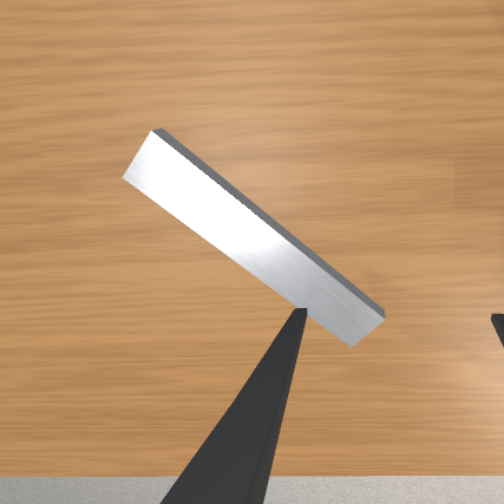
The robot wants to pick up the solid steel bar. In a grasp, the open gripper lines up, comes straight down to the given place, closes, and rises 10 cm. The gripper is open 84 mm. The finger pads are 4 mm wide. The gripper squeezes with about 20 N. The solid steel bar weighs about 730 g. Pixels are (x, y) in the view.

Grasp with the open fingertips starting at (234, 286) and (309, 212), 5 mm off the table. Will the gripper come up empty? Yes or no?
No
